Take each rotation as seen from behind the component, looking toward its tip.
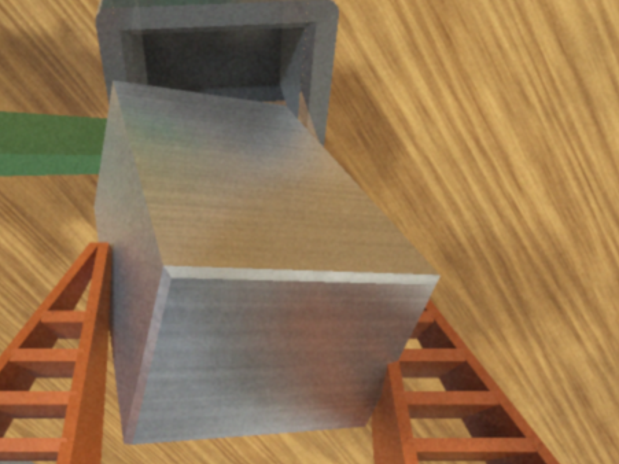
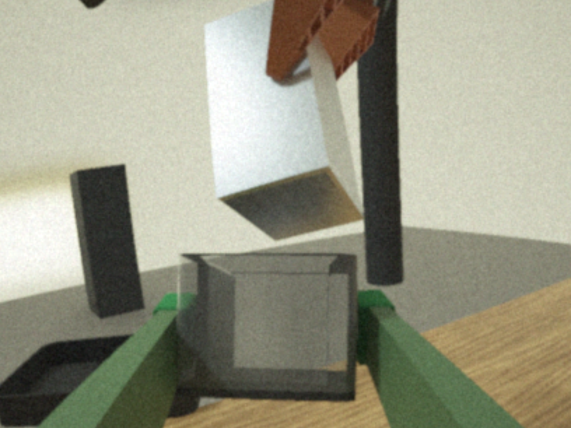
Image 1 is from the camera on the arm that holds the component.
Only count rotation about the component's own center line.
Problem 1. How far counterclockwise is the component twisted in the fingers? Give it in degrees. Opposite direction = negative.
-14

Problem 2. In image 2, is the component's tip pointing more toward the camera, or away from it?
toward
